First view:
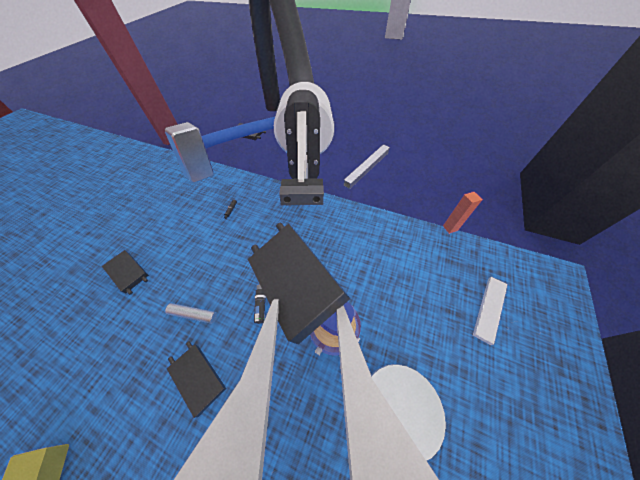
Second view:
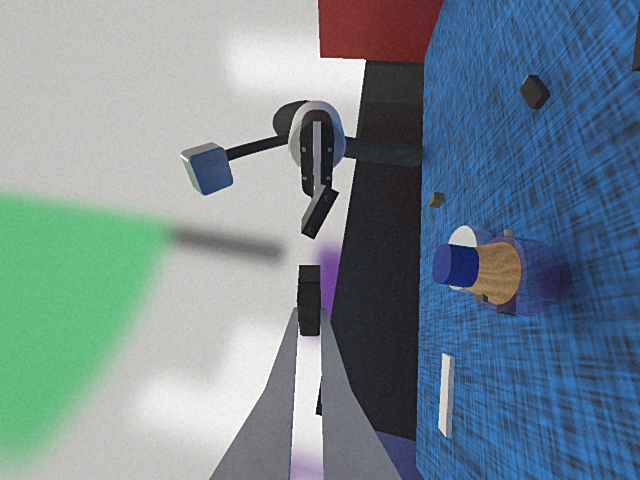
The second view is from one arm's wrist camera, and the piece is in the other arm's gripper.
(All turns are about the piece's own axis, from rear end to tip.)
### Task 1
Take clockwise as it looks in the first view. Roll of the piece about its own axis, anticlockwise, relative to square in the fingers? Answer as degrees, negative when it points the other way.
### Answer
29
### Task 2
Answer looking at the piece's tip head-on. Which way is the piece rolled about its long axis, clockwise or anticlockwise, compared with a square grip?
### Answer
clockwise
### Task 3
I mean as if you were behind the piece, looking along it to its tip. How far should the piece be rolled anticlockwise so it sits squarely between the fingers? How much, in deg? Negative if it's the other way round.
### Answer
-29
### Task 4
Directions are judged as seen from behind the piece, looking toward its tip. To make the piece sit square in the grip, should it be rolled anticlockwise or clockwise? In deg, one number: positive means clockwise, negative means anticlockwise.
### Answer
29
